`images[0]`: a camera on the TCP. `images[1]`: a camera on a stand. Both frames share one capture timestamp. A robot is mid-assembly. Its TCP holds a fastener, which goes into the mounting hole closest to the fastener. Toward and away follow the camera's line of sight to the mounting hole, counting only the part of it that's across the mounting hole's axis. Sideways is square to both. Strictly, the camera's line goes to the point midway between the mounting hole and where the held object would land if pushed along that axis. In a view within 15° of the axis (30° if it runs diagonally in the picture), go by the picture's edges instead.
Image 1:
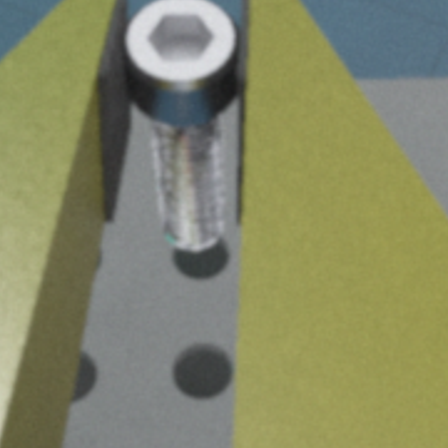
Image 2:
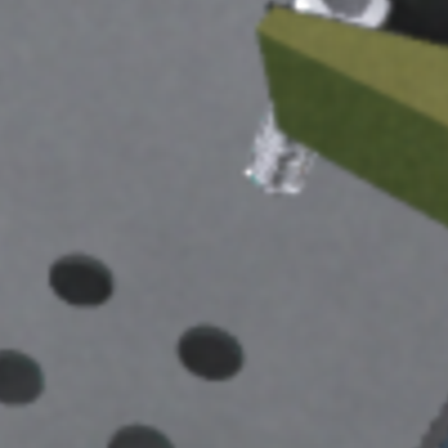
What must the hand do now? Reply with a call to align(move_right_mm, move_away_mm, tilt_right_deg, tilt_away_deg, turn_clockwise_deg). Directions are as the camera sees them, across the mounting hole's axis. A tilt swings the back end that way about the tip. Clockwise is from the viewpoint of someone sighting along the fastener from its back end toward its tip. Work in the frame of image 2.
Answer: align(-1.1, 0.3, -3, 1, 0)
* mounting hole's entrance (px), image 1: (202, 370)
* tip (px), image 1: (193, 224)
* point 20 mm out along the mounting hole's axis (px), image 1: (198, 305)
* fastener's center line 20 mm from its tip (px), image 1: (187, 135)
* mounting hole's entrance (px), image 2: (210, 353)
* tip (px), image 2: (275, 171)
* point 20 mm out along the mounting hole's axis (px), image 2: (236, 268)
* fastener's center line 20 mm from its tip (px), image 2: (311, 82)
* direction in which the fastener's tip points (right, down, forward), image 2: [-0.08, 0.69, 0.72]
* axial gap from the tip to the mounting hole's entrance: 43 mm
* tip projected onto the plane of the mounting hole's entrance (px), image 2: (217, 357)
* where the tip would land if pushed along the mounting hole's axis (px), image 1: (202, 378)
